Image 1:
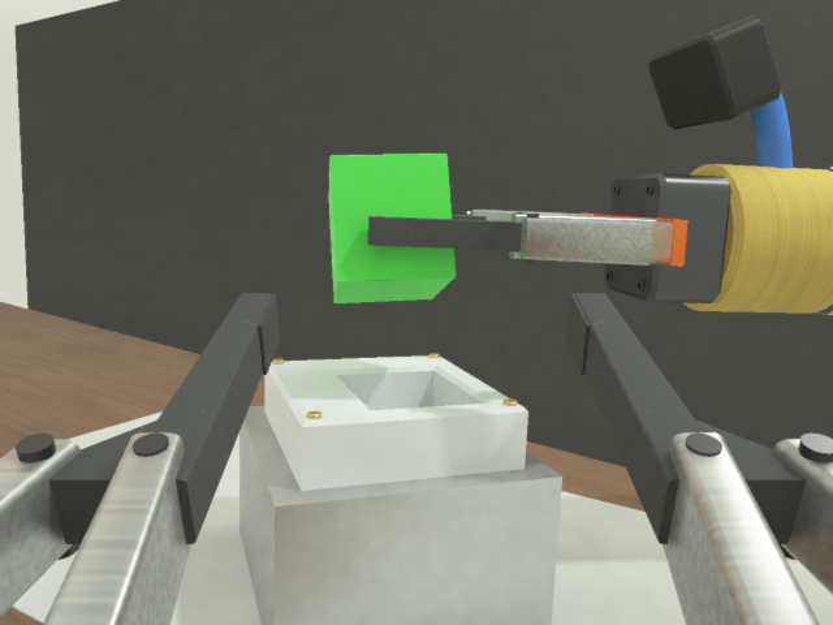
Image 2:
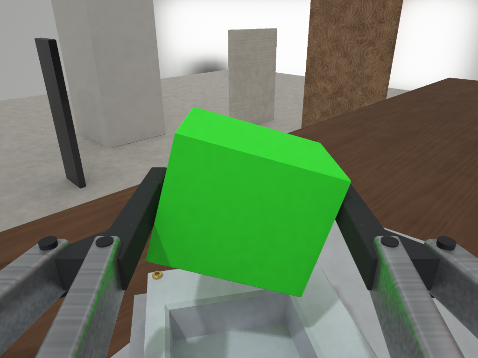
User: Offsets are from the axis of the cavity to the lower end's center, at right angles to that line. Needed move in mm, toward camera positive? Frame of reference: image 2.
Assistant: 9.8 mm
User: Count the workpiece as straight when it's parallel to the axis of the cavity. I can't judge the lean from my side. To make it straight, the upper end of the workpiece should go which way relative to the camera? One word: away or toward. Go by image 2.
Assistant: toward
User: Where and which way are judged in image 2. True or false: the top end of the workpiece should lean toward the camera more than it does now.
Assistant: True
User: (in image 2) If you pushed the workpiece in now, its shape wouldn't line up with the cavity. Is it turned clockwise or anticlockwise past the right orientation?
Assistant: It's turned clockwise past it.
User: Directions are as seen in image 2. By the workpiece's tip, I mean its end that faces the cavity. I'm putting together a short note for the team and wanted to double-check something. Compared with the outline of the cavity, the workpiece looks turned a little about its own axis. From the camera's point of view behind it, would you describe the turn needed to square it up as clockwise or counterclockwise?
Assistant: Counterclockwise
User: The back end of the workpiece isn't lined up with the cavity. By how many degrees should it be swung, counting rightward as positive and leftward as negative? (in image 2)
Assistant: -16°
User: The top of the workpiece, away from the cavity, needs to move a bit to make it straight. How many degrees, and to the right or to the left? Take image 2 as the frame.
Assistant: 16° to the left
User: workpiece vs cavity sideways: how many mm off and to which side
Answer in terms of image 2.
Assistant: 5.1 mm, left
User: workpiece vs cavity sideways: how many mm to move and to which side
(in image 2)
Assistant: 5.1 mm, right
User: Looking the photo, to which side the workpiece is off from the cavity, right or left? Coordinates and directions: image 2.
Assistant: Left
